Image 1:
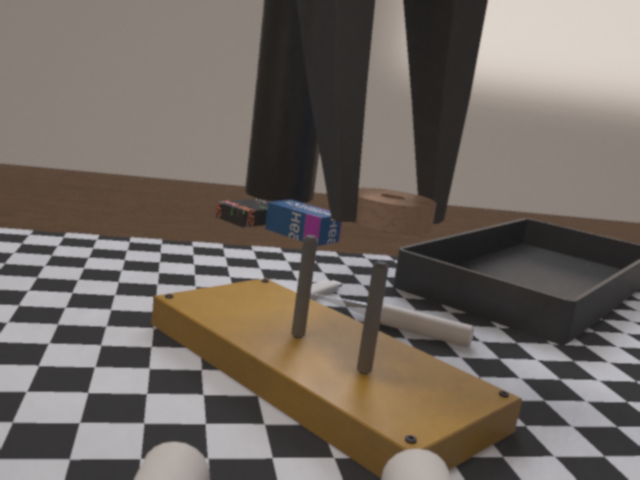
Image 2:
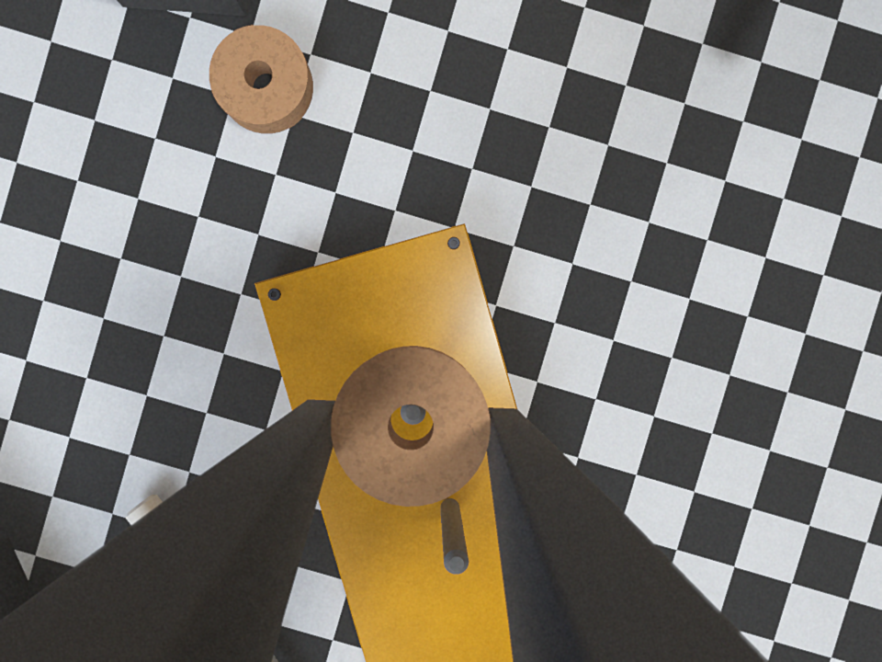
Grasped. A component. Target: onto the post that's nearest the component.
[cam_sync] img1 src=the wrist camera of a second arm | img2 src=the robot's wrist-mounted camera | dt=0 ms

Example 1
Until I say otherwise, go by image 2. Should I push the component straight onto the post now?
Yes. It's lined up and straight, so push it straight on.
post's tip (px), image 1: [381, 262]
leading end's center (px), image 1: [388, 223]
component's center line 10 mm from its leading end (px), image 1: [392, 198]
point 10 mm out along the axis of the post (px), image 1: [385, 238]
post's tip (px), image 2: [412, 412]
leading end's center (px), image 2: [412, 419]
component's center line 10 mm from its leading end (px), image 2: [410, 426]
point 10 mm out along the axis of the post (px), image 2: [411, 419]
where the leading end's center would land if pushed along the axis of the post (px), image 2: [413, 408]
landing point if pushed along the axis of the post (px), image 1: [382, 263]
